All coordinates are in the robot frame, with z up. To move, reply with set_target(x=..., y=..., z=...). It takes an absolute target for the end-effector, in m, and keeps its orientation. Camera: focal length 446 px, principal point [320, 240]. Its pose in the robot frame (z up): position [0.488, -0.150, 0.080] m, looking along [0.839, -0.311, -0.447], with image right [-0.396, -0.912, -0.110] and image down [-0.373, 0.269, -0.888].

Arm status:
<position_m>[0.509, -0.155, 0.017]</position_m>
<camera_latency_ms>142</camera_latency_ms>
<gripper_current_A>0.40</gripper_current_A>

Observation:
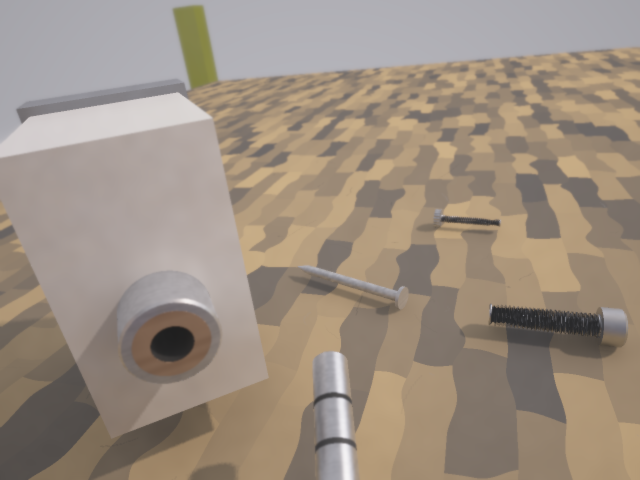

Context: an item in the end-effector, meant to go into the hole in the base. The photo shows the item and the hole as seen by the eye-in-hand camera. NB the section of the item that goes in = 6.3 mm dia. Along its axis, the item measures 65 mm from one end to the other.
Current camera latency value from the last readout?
142 ms
